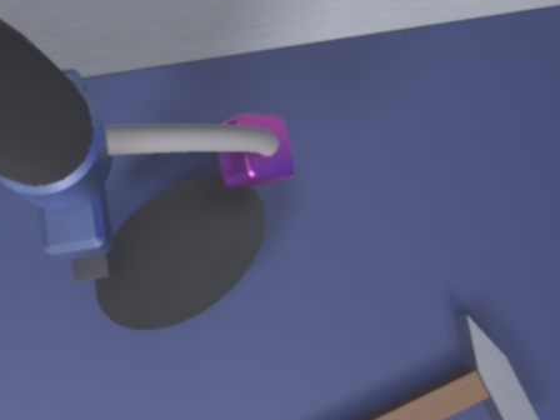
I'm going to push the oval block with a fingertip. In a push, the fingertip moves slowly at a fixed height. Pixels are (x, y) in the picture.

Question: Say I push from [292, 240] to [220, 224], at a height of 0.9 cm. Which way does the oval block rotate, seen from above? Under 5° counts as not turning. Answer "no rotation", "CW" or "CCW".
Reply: CCW
